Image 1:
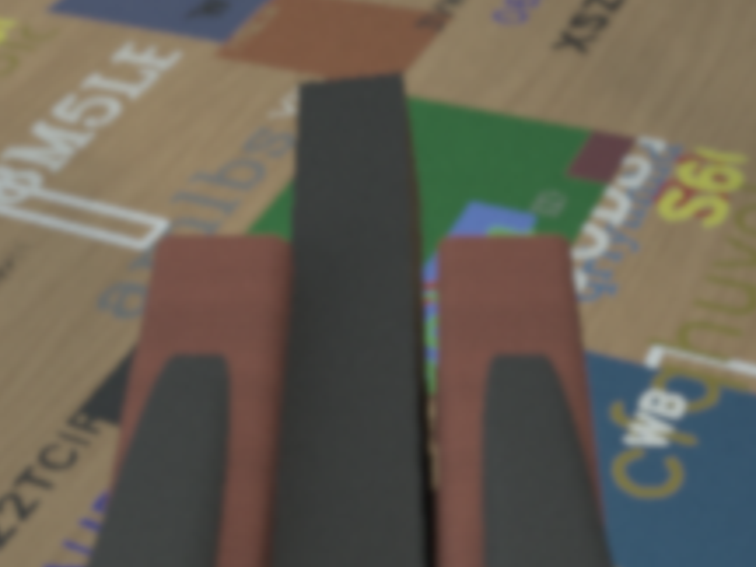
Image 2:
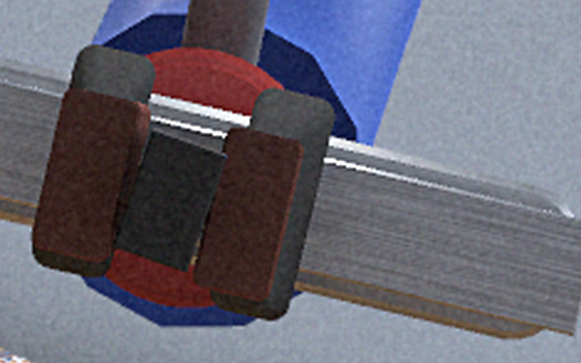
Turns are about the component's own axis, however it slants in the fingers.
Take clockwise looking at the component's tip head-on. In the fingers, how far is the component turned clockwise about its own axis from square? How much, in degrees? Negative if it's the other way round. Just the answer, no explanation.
6

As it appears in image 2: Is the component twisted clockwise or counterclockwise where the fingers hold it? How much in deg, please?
6° clockwise

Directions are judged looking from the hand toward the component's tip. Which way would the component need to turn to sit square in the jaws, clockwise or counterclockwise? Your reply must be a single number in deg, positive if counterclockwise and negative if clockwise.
-6
